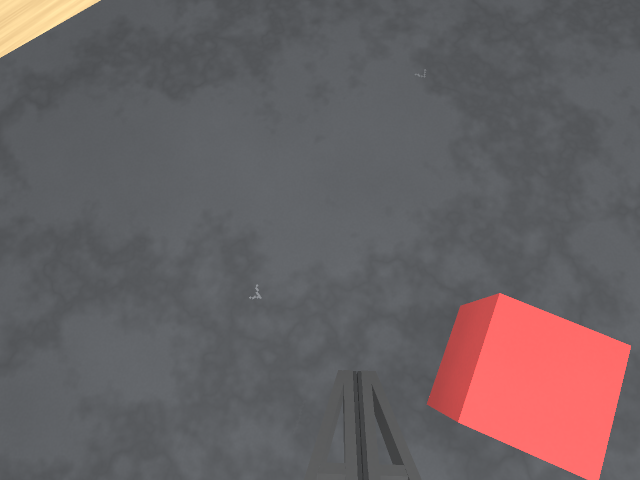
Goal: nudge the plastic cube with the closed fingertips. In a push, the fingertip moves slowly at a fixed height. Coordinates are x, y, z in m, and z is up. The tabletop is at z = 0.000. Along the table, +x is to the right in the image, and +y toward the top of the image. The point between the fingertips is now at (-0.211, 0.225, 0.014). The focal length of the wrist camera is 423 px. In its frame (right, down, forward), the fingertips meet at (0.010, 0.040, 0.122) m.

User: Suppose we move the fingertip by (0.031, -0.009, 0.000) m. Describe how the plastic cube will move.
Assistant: It slides, and turns counterclockwise by about 25° (seen from above).

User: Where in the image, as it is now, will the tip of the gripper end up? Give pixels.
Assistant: (469, 413)

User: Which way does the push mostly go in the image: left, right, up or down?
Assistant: right

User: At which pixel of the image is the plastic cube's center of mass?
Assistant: (516, 378)

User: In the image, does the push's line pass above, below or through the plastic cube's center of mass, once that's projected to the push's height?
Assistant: Below it

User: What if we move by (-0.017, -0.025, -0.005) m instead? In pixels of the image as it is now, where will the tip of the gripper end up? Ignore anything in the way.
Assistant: (297, 471)

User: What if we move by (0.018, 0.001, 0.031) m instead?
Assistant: (447, 386)

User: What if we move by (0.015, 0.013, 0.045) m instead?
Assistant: (448, 326)
